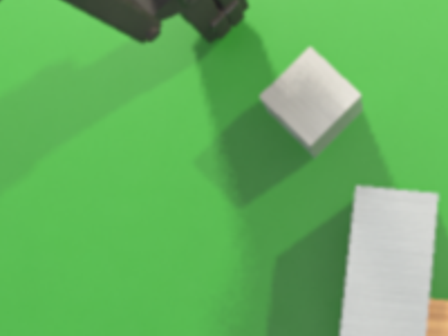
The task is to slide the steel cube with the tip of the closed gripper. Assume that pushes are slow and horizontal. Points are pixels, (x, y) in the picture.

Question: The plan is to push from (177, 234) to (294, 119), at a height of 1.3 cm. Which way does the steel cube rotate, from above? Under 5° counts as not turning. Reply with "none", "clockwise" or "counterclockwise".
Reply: none
